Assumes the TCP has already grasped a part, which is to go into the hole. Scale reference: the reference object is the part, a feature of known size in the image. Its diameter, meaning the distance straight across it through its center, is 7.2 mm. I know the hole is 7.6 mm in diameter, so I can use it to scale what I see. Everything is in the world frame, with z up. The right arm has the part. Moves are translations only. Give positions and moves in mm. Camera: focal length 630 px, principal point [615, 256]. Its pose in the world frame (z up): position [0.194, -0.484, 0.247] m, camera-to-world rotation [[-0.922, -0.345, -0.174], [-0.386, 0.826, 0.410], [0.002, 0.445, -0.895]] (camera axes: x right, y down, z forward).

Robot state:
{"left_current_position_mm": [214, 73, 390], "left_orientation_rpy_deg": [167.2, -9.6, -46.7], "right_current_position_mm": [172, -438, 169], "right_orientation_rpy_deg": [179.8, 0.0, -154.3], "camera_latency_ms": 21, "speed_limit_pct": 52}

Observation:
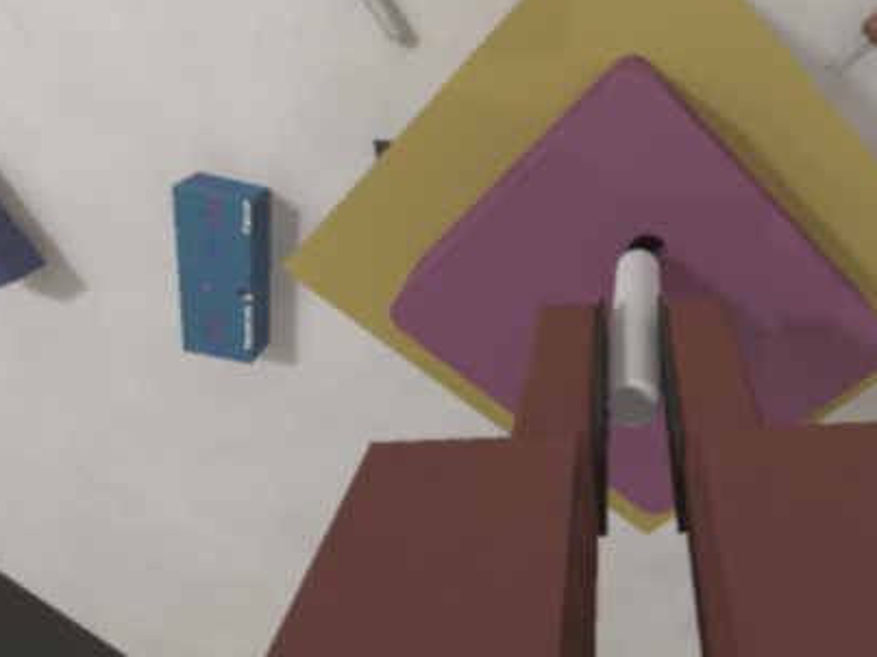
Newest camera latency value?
21 ms
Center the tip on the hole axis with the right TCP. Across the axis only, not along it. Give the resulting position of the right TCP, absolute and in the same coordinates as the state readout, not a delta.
[170, -439, 169]
